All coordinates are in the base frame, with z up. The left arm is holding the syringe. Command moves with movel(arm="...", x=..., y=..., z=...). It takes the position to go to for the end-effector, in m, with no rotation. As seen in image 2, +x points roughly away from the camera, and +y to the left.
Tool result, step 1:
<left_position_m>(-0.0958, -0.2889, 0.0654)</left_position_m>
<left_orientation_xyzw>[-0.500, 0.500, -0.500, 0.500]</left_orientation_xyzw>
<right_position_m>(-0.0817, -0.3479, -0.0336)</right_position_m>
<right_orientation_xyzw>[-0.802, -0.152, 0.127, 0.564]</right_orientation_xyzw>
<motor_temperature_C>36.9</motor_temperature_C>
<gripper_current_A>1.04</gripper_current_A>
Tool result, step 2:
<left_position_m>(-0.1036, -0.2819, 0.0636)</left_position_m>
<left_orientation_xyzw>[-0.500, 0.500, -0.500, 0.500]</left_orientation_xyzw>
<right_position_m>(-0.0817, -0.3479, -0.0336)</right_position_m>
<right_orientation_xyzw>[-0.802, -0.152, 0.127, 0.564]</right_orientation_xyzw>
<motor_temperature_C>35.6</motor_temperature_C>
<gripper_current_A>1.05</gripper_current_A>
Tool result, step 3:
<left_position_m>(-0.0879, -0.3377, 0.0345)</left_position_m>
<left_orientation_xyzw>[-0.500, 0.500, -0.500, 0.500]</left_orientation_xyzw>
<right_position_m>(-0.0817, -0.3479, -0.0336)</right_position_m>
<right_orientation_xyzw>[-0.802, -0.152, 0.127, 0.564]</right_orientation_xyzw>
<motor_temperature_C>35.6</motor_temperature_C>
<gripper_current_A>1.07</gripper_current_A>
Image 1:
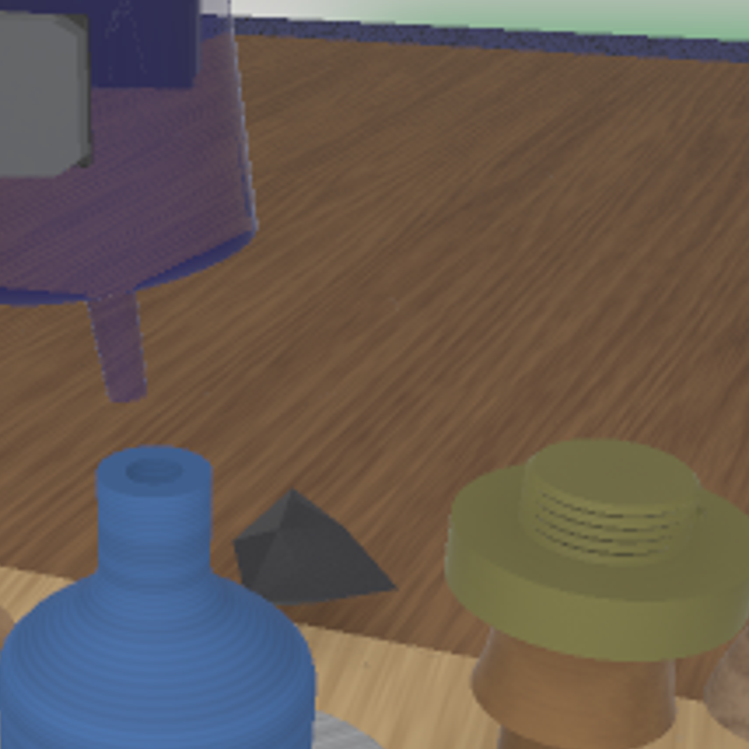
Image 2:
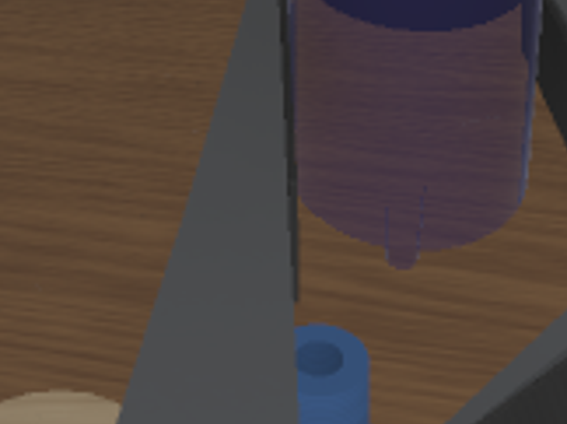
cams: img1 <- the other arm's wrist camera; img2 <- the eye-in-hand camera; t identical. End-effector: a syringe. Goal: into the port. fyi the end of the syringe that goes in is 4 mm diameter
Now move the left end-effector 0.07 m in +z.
movel(arm="left", x=-0.0879, y=-0.3377, z=0.1045)
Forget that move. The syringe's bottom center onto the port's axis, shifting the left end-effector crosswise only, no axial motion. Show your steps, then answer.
Now at (-0.0879, -0.3377, 0.0345)
Move by (-0.0005, 0.0086, 0.0000)
x: -0.0879 - 0.0005 = -0.0884
y: -0.3377 + 0.0086 = -0.3291
z: 0.0345 + 0.0000 = 0.0345
Final answer: movel(arm="left", x=-0.0884, y=-0.3291, z=0.0345)
